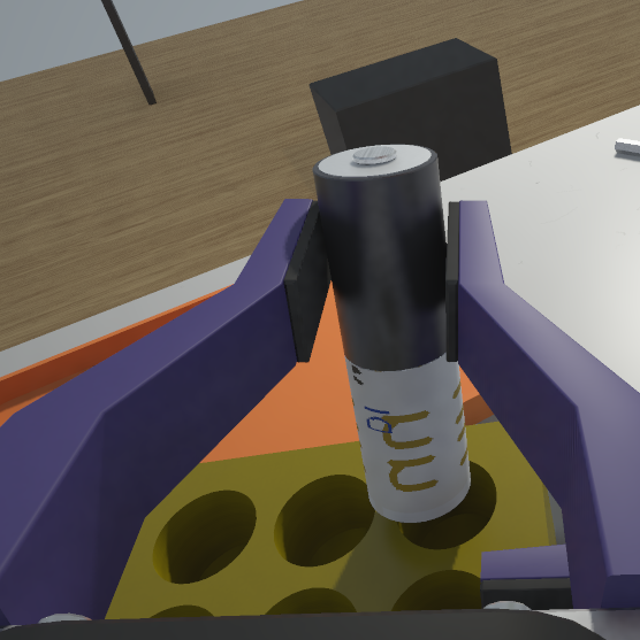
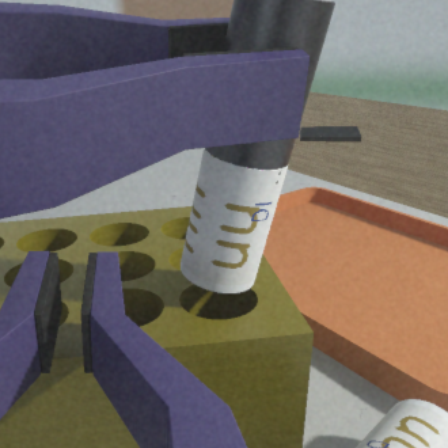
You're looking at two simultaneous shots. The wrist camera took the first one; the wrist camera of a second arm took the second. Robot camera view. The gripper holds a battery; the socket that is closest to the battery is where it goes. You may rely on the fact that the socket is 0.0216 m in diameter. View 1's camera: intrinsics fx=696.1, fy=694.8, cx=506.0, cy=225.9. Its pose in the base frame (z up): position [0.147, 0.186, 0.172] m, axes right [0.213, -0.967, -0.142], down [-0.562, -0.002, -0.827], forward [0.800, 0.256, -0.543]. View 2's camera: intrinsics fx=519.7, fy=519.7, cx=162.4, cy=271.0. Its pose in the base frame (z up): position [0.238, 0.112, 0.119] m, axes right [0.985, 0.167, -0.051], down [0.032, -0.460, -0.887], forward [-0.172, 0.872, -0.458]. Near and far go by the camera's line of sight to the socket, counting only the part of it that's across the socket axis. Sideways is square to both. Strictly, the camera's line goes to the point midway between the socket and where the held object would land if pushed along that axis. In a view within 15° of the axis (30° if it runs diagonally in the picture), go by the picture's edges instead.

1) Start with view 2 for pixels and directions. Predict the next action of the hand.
Tilt the battery's tail end 12 deg left and 3 deg away from the camera, pivoting on its tip. Shift the battery 4.4 mm towards the camera. Then slide it straight in.
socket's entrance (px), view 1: [445, 501]
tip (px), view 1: [420, 485]
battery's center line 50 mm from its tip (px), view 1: [390, 266]
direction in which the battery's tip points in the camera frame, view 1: [0.06, 0.93, 0.37]
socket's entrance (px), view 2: [218, 298]
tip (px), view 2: [217, 273]
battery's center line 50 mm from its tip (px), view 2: [262, 89]
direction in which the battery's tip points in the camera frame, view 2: [-0.15, 0.84, 0.51]
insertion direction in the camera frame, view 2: [0.05, 0.89, 0.46]
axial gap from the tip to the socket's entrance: 5.7 mm
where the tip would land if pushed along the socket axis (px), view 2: [217, 290]
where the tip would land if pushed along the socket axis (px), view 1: [425, 502]

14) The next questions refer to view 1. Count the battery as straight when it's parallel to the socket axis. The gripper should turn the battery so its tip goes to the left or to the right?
So the tip goes to the right.

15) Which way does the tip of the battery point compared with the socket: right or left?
Left
